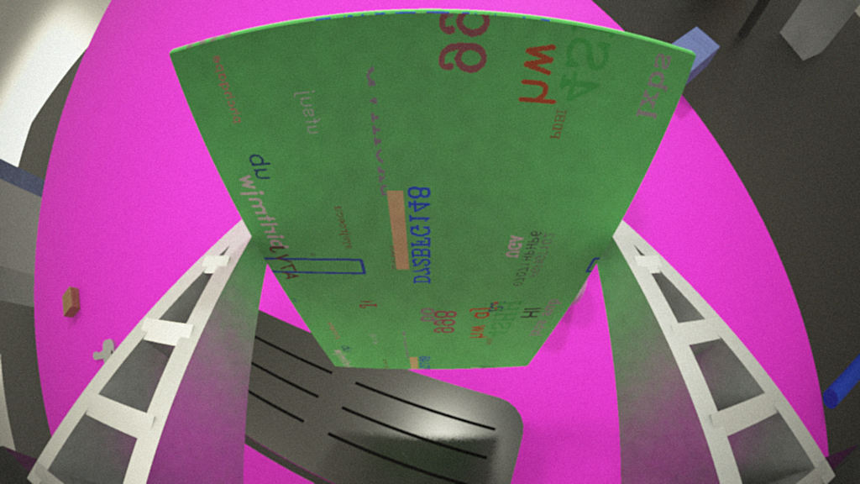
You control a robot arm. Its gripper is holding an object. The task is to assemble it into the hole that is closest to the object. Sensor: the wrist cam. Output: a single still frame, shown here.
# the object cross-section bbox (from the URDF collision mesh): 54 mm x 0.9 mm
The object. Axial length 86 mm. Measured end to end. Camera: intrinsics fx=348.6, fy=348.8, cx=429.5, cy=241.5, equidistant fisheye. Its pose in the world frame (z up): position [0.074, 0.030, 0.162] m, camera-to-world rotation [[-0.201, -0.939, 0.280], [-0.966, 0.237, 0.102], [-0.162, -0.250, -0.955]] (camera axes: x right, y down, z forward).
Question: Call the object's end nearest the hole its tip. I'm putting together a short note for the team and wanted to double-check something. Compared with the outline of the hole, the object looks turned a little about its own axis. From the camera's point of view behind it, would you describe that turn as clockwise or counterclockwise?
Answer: Counterclockwise
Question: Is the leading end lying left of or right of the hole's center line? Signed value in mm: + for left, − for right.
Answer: -2
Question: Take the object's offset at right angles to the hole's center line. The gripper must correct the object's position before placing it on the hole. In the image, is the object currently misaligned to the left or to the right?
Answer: To the right
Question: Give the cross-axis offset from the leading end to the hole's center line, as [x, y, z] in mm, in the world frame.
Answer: [1.7, 1.3, -0.6]
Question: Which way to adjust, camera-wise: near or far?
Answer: Far.
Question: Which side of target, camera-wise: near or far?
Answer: Near.
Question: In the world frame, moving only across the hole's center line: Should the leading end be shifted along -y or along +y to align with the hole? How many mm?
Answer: +y, 1 mm
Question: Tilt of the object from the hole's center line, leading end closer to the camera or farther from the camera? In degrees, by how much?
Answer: farther, 10 degrees
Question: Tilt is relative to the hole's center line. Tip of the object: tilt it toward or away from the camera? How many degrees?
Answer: Toward, 10°
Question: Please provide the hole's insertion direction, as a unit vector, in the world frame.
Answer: [-0.51, 0.28, -0.81]
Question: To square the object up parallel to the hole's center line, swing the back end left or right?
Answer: right
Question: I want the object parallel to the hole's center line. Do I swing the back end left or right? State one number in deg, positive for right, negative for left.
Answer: 2
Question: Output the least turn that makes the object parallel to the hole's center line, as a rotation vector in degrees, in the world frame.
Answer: [4, 9, 1]
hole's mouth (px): [423, 407]
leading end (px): [431, 368]
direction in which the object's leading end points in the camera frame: [0.00, 0.63, 0.78]
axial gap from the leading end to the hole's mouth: 35 mm
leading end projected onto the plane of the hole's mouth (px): [427, 412]
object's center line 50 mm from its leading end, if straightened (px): [443, 224]
